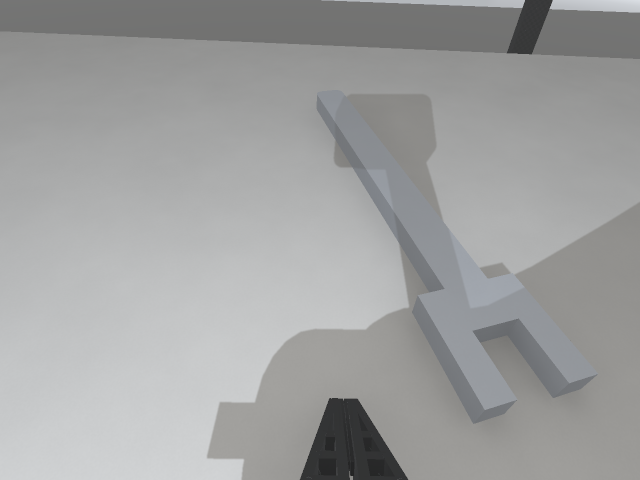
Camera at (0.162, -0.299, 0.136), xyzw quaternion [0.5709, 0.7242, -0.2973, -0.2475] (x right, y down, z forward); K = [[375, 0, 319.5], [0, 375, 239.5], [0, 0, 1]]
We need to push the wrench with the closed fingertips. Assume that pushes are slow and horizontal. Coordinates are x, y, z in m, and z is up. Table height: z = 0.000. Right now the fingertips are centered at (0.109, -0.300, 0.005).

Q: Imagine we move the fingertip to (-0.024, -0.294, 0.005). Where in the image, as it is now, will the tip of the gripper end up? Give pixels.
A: (395, 185)

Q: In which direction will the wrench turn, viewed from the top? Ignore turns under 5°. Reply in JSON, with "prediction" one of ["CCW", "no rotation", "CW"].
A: {"prediction": "no rotation"}
